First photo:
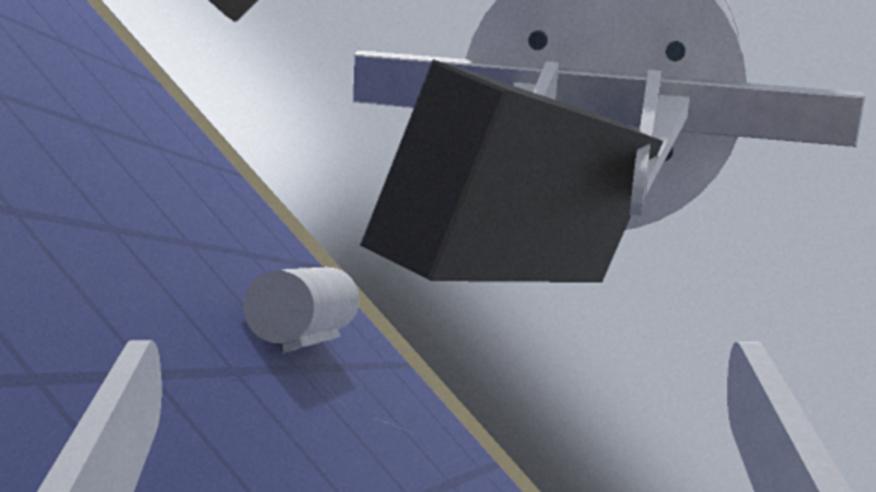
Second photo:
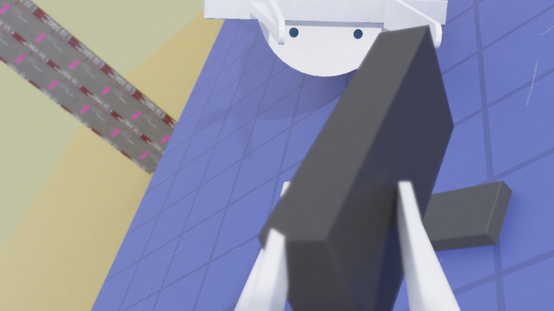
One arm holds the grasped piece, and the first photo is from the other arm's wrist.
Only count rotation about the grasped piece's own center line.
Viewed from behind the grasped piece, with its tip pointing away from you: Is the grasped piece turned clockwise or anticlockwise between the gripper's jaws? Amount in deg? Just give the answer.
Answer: anticlockwise, 18 deg

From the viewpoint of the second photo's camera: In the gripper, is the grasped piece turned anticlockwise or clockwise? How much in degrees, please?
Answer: anticlockwise, 18 deg
